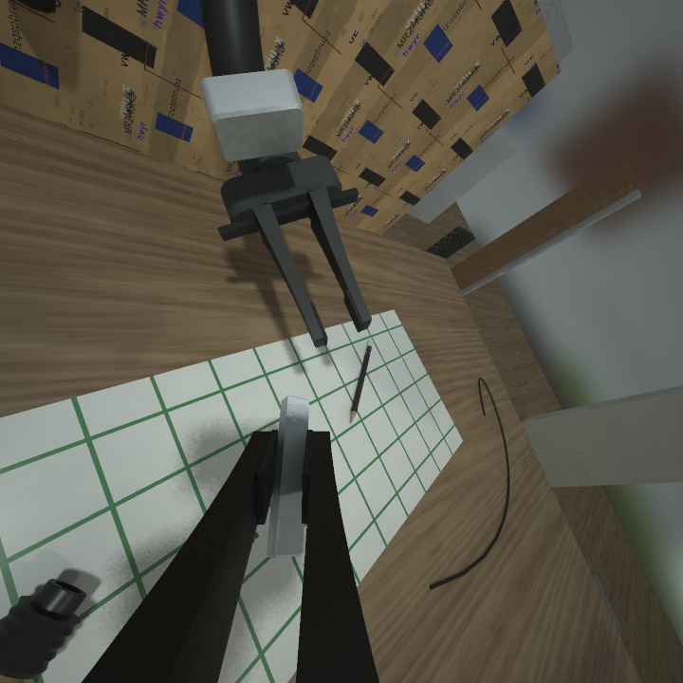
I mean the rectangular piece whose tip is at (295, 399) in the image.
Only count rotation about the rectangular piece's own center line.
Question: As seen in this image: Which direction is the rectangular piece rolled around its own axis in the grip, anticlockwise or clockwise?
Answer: Clockwise
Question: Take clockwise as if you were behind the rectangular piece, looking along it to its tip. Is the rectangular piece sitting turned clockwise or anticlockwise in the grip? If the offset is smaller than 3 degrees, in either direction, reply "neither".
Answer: Clockwise
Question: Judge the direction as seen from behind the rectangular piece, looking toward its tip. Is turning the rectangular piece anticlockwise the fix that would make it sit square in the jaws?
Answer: Yes
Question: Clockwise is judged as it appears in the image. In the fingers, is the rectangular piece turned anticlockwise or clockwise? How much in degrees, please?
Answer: Clockwise, 31 degrees
